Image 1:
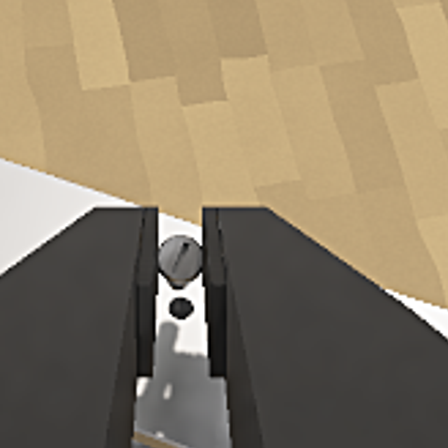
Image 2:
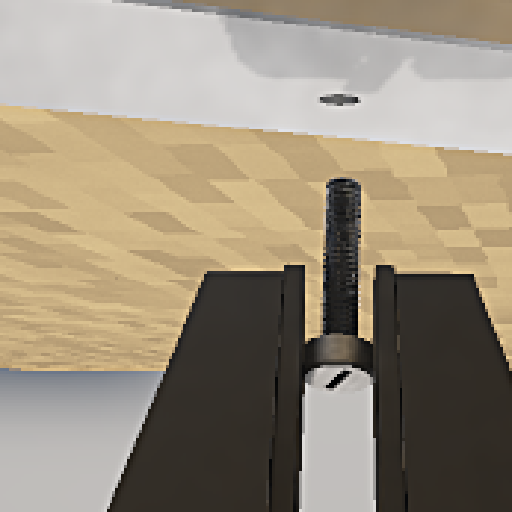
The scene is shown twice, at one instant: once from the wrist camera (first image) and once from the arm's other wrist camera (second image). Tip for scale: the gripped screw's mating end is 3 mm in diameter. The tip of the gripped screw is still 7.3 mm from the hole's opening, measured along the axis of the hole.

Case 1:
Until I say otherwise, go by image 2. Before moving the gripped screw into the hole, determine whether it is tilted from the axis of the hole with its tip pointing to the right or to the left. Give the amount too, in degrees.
Right, 1 deg

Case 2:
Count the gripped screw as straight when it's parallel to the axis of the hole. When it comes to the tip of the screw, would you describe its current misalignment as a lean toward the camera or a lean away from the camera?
Away

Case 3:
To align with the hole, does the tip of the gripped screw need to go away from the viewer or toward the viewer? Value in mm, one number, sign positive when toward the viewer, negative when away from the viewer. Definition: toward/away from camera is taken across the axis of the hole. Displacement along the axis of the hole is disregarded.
0.3
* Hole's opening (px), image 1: (180, 308)
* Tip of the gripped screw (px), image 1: (178, 279)
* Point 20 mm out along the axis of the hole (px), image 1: (181, 229)
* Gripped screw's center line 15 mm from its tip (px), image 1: (180, 261)
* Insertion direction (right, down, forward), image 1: [0.00, 0.54, 0.84]
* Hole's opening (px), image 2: (339, 100)
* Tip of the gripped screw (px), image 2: (343, 185)
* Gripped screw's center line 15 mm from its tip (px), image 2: (338, 352)
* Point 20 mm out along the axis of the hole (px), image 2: (337, 340)
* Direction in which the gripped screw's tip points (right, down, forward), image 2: [0.04, -0.82, 0.58]
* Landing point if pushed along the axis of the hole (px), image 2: (344, 100)
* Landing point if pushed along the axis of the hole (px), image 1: (178, 306)
